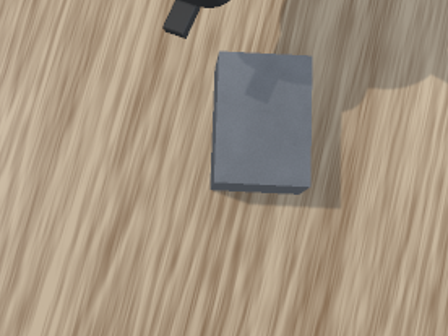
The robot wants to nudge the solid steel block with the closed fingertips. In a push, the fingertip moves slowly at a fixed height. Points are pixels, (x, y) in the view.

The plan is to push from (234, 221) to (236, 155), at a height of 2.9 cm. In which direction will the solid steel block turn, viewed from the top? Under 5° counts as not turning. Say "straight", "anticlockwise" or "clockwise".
clockwise
